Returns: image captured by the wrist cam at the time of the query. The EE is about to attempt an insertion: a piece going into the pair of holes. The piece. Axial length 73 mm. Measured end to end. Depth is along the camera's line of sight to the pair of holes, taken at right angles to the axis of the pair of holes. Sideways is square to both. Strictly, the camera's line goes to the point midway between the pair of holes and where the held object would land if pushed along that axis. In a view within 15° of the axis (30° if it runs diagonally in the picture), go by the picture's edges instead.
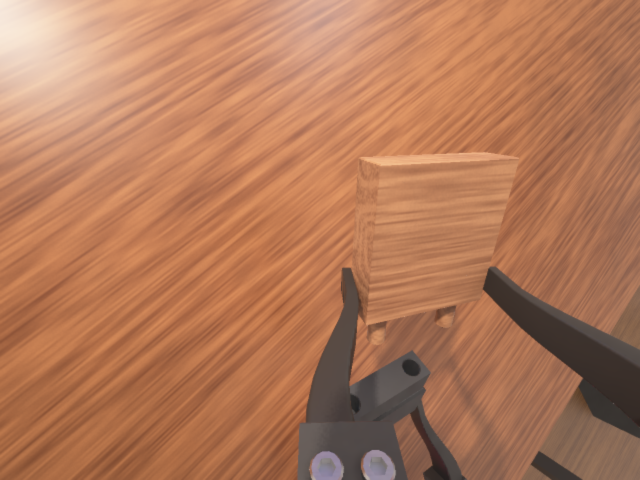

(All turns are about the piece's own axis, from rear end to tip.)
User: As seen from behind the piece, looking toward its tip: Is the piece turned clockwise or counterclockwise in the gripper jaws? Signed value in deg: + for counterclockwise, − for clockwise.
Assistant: 16.5
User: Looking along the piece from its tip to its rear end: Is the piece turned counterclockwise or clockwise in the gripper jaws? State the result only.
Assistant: clockwise
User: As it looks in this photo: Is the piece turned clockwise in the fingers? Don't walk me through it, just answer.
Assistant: no
